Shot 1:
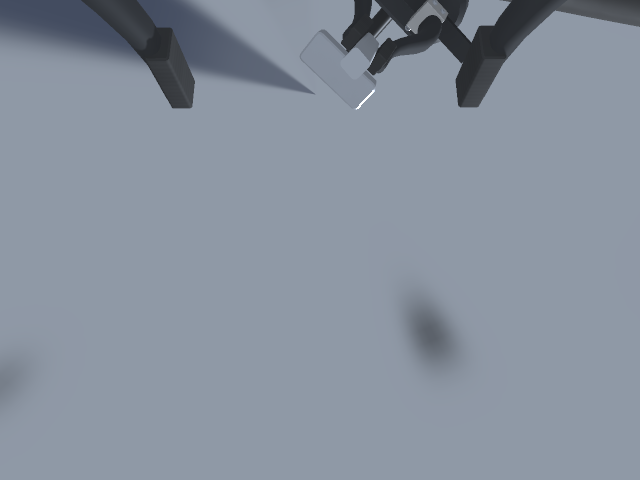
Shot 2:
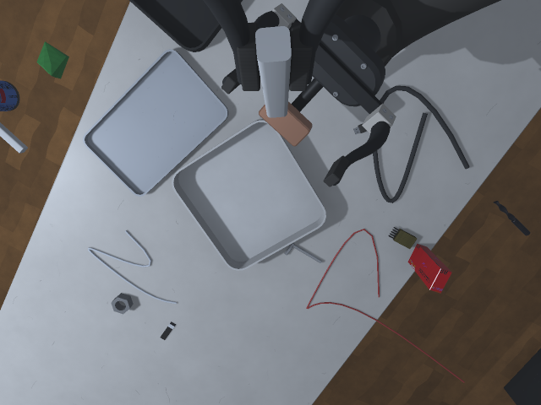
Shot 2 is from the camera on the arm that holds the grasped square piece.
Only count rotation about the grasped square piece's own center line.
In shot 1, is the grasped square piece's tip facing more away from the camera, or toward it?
Toward

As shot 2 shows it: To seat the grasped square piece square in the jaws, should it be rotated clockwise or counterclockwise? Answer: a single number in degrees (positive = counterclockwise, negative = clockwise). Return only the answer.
-4.2

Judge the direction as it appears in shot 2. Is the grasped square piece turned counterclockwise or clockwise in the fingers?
Counterclockwise

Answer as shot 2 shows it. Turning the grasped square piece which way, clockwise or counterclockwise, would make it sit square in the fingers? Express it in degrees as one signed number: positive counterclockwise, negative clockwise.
-4.2
